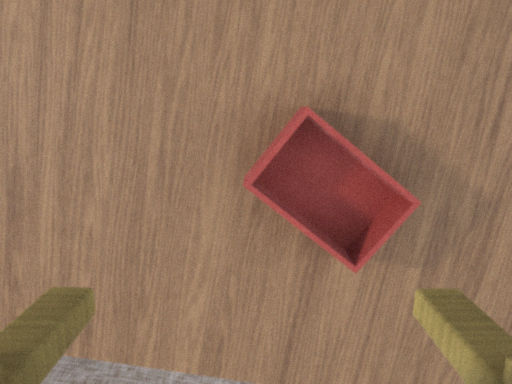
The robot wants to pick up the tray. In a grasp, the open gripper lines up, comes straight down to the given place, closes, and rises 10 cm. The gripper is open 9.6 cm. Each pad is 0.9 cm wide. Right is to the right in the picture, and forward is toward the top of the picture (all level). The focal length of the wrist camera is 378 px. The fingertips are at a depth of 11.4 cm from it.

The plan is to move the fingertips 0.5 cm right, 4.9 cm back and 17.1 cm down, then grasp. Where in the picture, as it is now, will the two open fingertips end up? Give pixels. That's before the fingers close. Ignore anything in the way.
[199, 248] and [323, 248]

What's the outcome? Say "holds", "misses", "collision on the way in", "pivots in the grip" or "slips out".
collision on the way in

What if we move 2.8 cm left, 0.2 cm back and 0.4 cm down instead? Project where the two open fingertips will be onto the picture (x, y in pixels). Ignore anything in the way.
[9, 301] and [317, 303]

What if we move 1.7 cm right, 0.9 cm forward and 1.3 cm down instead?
[160, 256] and [452, 257]

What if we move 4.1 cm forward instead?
[81, 167] and [426, 169]
